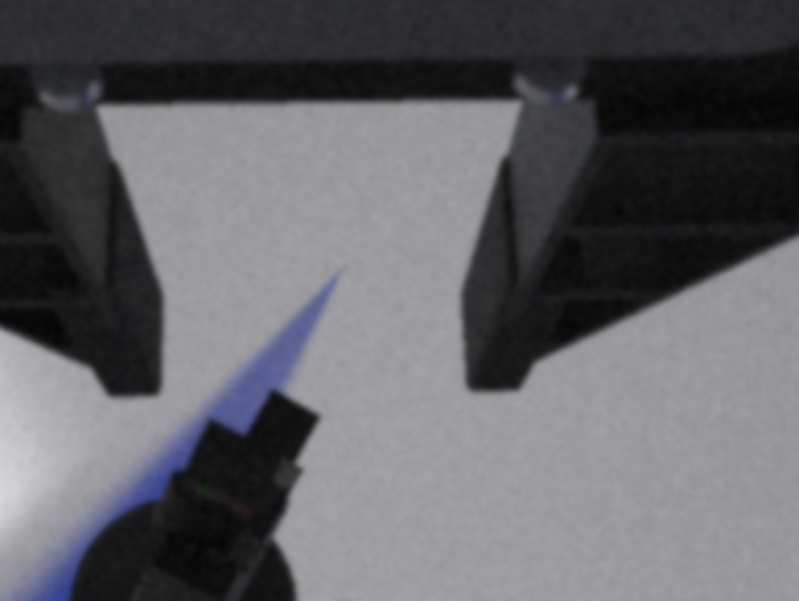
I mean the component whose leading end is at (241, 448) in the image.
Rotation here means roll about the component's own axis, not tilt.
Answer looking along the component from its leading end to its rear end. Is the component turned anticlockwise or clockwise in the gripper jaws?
anticlockwise
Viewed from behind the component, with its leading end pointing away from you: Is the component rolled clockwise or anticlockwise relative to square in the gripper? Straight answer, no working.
clockwise
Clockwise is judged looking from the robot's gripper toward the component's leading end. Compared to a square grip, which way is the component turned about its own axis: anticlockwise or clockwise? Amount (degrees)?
clockwise, 5 deg
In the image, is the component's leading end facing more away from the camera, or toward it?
toward
